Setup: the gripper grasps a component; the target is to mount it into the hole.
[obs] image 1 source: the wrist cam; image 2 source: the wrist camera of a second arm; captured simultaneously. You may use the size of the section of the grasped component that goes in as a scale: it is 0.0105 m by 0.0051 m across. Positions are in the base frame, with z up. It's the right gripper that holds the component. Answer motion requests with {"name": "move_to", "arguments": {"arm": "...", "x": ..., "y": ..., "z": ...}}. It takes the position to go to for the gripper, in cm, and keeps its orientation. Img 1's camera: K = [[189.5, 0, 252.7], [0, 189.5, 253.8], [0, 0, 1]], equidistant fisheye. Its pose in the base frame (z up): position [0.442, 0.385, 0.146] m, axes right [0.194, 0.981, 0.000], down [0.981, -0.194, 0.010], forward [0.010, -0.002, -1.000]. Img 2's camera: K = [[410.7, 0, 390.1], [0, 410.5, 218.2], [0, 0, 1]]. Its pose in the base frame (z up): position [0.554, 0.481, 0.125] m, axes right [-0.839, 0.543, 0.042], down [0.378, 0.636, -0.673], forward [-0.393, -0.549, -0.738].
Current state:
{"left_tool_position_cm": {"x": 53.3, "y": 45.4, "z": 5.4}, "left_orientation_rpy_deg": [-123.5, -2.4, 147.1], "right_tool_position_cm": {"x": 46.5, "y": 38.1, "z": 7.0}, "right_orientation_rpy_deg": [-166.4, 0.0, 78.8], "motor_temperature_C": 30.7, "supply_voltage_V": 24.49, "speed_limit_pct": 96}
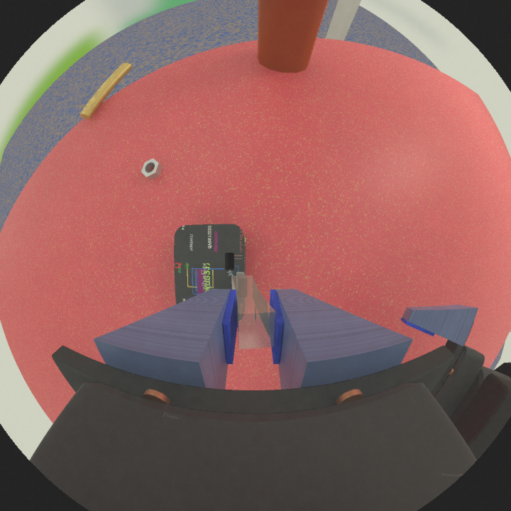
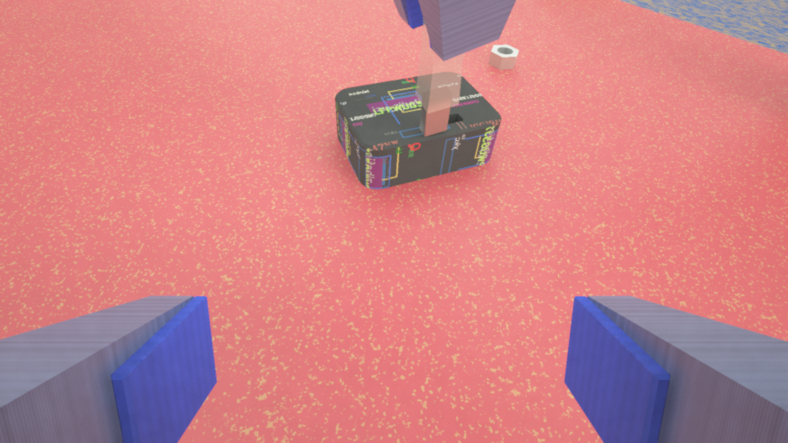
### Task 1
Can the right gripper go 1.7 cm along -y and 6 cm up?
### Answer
{"name": "move_to", "arguments": {"arm": "right", "x": 46.5, "y": 36.4, "z": 13.0}}
